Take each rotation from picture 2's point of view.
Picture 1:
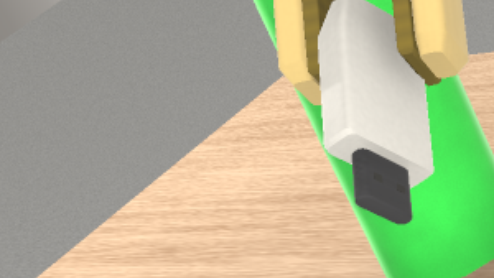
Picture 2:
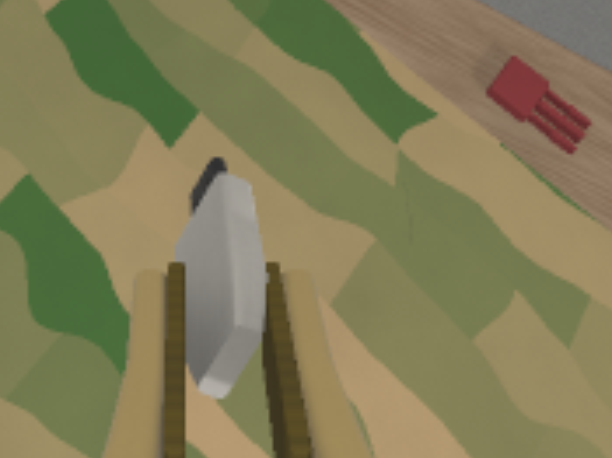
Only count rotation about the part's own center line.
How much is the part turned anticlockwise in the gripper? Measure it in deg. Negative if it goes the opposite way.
-27
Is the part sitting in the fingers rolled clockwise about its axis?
Yes
